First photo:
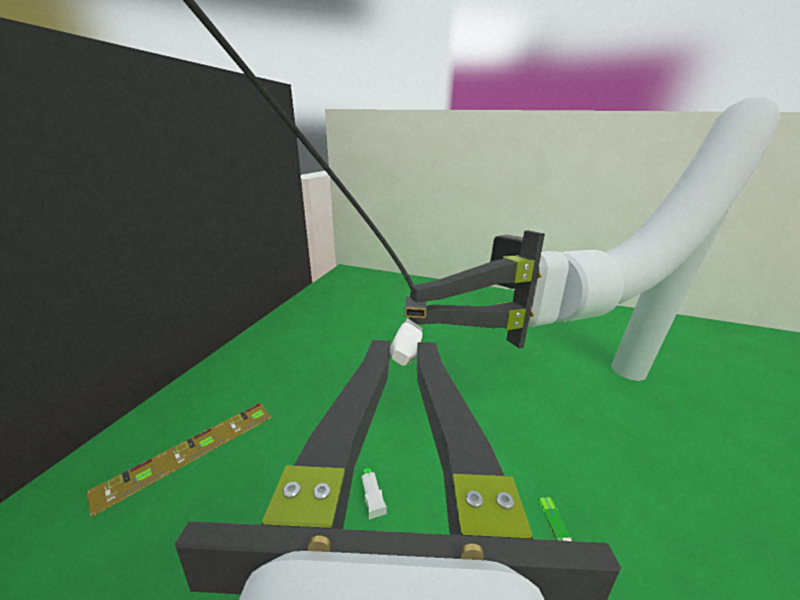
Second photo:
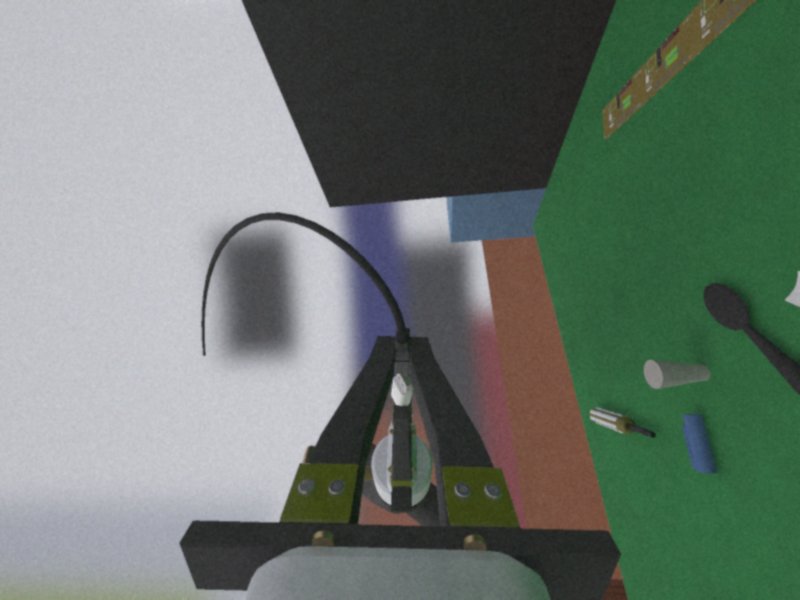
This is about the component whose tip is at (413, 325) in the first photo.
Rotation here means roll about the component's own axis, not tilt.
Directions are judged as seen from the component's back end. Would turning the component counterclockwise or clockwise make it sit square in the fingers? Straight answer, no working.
Counterclockwise

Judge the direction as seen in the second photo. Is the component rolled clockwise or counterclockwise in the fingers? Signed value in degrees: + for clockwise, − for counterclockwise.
-30
